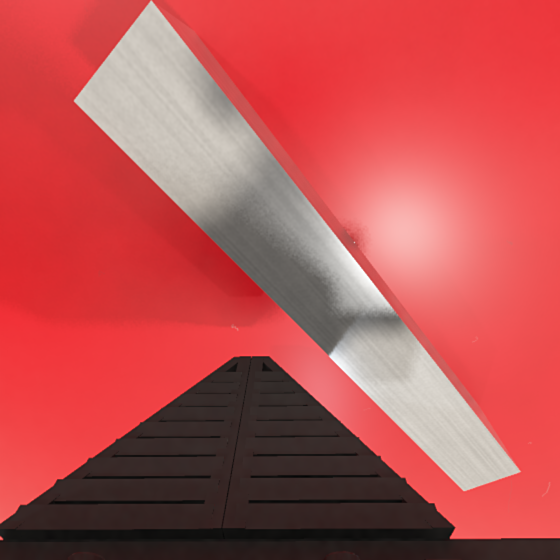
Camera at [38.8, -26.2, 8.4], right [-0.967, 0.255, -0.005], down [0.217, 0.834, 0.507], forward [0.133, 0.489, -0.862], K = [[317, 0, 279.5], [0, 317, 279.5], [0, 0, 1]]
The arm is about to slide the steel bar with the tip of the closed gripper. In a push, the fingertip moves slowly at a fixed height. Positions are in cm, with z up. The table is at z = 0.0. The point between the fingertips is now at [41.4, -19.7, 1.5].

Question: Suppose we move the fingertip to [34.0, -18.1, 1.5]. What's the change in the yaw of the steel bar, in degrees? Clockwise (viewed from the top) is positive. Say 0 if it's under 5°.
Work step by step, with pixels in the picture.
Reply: The push goes from [252, 363] to [508, 356].
In the picture, it goes mostly right.
The center of mass is at [362, 318]. Projected to the push's height, it's at [364, 322].
The push's line passes below the center of mass.
Pushing right, below the center of mass, turns it counterclockwise.
Answer: -28

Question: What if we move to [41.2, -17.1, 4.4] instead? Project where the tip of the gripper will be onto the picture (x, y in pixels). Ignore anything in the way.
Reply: [280, 516]
